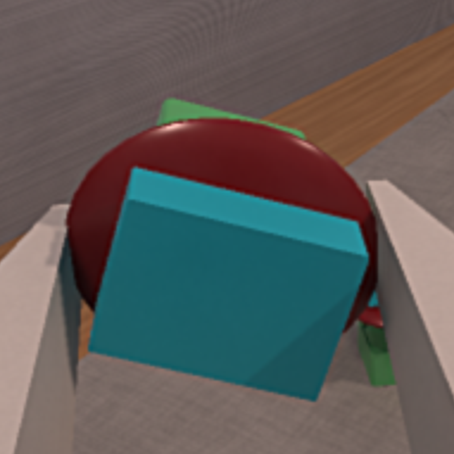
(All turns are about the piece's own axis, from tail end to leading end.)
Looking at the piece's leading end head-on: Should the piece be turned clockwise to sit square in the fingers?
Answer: Yes

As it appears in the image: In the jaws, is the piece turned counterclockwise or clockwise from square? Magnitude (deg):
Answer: Clockwise, 19 degrees

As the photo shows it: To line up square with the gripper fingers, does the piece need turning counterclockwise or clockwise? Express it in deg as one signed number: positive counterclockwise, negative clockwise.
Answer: 19
